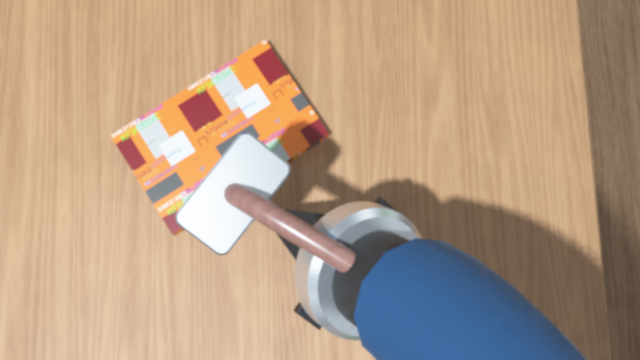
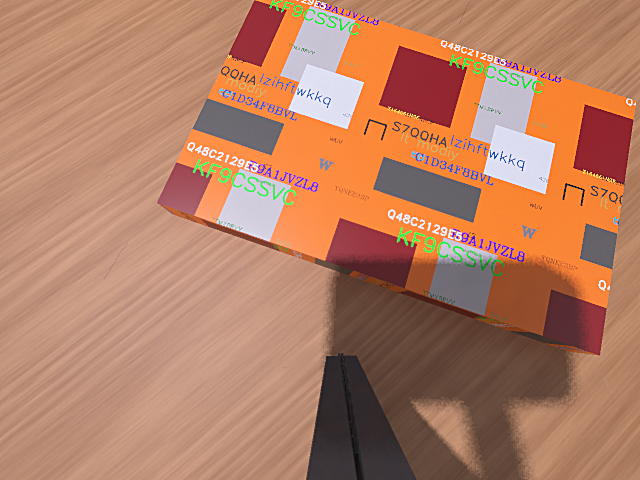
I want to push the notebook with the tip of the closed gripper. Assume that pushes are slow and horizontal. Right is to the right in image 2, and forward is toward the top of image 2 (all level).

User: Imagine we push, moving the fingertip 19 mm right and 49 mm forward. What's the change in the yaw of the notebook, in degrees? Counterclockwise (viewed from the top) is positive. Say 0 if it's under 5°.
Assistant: 0

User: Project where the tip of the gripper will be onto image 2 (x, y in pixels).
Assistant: (393, 221)

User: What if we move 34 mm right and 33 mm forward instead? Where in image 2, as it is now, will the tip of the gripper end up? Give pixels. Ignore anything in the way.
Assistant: (440, 266)

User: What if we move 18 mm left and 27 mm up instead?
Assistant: (273, 390)
